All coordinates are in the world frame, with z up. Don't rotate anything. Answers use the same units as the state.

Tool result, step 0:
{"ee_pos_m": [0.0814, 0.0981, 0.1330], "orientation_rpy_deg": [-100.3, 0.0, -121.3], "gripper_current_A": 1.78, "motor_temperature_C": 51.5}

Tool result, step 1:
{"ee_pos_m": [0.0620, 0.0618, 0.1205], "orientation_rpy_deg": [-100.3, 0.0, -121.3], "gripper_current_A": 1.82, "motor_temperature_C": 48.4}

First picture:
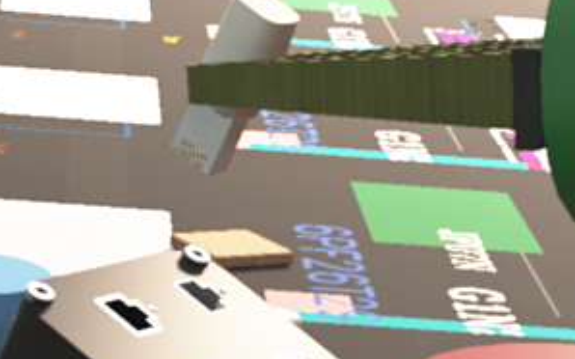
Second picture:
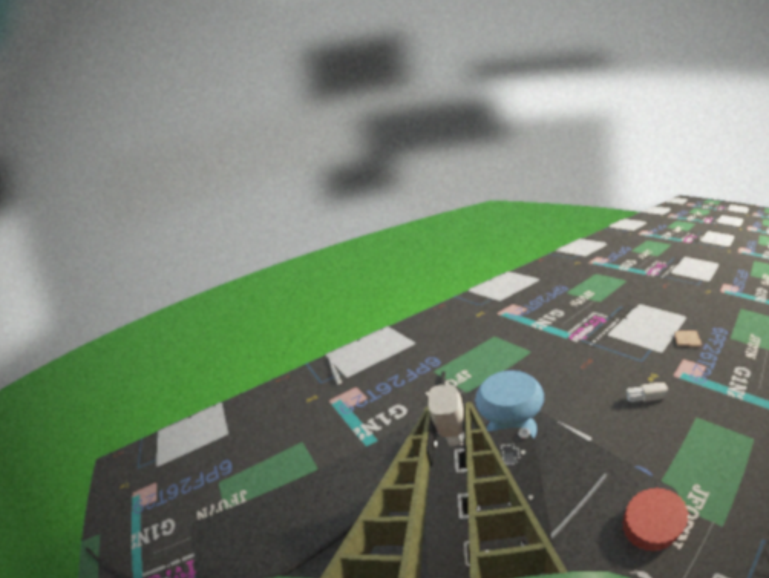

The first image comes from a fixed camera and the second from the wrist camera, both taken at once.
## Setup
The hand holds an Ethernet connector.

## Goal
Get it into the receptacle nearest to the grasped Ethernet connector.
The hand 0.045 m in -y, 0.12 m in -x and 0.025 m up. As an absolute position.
[-0.0580, 0.0168, 0.1455]
